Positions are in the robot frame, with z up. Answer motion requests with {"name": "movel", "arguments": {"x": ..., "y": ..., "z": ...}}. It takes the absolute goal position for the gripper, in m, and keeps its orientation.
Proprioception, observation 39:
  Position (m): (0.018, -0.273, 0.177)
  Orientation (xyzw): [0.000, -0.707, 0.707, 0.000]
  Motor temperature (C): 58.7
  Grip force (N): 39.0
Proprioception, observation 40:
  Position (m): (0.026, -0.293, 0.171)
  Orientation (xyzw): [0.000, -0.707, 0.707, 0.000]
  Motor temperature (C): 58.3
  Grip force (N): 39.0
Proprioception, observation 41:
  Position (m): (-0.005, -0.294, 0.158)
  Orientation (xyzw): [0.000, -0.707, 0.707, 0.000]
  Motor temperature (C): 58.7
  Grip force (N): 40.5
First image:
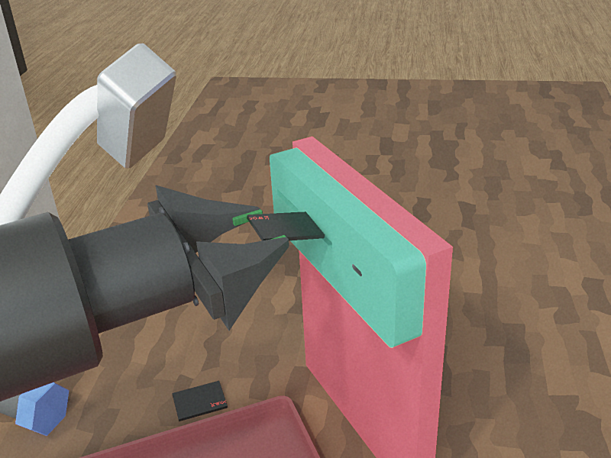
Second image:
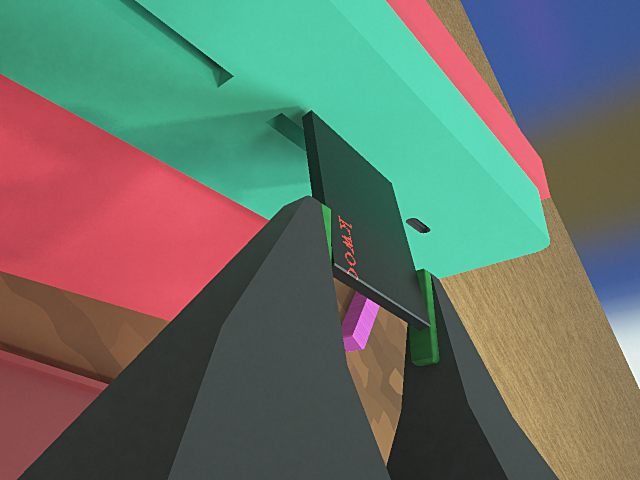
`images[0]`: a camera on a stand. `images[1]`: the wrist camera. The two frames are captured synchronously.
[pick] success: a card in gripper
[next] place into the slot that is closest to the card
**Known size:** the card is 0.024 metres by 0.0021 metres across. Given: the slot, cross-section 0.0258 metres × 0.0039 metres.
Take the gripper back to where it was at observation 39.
{"name": "movel", "arguments": {"x": 0.018, "y": -0.273, "z": 0.177}}
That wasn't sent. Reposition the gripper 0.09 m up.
{"name": "movel", "arguments": {"x": -0.005, "y": -0.294, "z": 0.248}}
